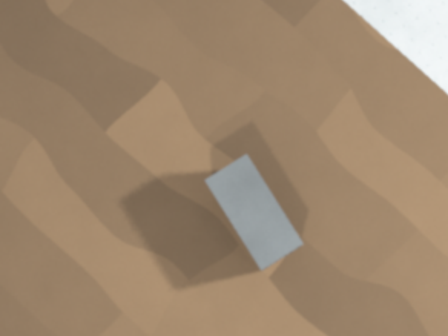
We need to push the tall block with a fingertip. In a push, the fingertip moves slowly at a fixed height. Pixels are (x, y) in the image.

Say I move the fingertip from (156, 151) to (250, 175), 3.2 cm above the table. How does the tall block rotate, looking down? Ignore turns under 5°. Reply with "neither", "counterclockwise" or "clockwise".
clockwise
